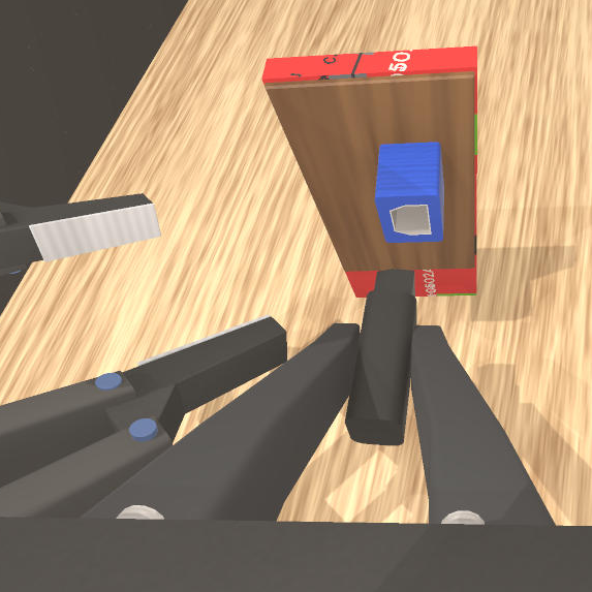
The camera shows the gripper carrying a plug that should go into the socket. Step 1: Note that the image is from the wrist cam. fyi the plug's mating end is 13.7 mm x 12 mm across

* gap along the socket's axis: 25.0 mm

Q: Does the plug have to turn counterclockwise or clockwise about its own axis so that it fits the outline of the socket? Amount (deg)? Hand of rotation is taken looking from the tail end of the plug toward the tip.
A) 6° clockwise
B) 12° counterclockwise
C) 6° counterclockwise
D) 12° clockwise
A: C

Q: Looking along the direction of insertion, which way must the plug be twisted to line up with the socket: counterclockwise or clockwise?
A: counterclockwise
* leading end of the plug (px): (396, 282)
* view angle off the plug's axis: 52°

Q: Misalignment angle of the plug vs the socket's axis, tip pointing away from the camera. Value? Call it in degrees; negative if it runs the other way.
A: 5

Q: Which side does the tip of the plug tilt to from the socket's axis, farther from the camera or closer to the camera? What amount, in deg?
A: farther, 5°
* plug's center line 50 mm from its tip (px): (376, 425)
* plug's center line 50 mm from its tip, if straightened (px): (387, 431)
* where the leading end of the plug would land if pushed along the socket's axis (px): (400, 221)
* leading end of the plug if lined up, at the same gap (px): (407, 282)
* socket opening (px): (410, 220)

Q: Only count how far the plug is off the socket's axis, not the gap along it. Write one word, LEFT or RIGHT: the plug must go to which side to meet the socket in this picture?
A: RIGHT

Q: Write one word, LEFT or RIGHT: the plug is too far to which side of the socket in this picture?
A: LEFT
